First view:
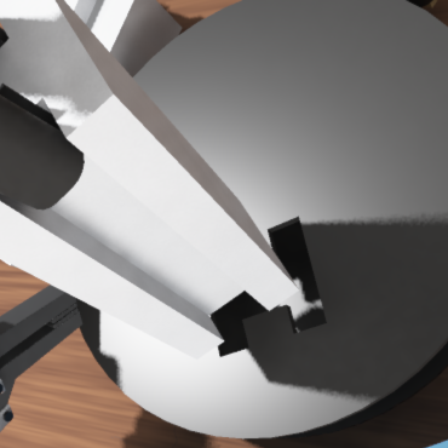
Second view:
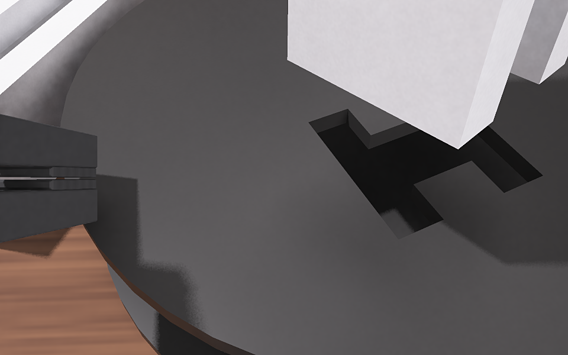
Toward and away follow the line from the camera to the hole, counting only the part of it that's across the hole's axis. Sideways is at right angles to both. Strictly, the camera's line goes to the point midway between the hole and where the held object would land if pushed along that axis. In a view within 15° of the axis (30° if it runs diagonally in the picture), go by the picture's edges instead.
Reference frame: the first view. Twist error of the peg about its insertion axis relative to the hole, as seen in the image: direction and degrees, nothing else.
counterclockwise 18°
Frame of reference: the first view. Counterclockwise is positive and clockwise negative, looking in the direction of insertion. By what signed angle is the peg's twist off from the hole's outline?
+18°
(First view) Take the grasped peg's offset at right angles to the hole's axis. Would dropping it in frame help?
No
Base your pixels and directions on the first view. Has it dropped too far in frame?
Yes
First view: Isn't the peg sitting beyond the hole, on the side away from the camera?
Yes
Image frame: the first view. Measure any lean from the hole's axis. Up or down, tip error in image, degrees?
Down 6°
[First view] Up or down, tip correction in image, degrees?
Up 6°
